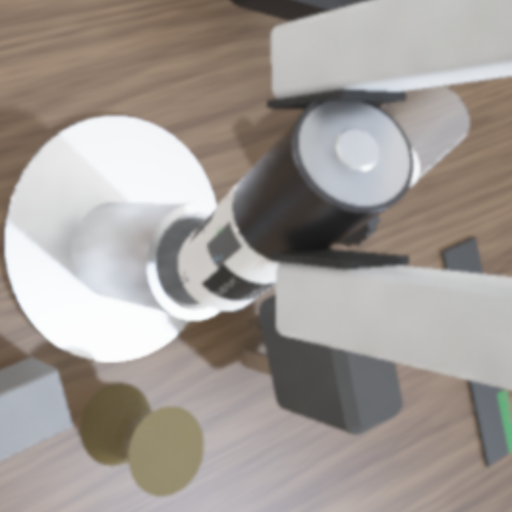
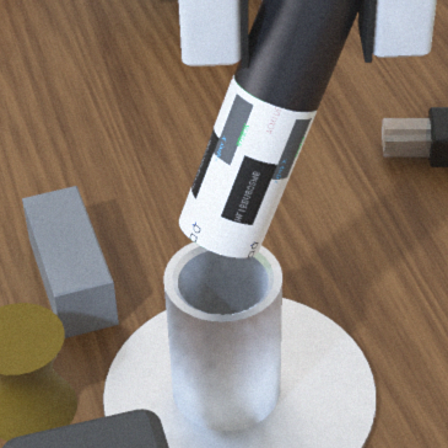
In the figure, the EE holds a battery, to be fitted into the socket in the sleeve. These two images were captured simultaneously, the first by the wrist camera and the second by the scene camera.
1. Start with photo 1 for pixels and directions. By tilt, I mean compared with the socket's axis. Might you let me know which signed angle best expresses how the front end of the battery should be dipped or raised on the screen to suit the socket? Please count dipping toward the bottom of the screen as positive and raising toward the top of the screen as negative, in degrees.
-18°

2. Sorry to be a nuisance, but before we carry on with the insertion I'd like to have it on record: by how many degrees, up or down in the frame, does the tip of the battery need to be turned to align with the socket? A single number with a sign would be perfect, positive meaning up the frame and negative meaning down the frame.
+18°

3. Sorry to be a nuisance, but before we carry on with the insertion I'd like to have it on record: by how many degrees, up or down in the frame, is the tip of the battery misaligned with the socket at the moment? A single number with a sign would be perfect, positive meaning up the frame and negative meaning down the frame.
-18°

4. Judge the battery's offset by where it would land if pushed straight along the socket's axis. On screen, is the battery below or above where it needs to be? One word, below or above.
below

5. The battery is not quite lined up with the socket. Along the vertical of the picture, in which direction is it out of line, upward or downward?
Downward

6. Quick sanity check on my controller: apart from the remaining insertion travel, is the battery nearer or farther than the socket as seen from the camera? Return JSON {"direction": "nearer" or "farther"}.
{"direction": "nearer"}

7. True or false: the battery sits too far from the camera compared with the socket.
False

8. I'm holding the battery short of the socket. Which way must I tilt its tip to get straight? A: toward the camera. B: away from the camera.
A
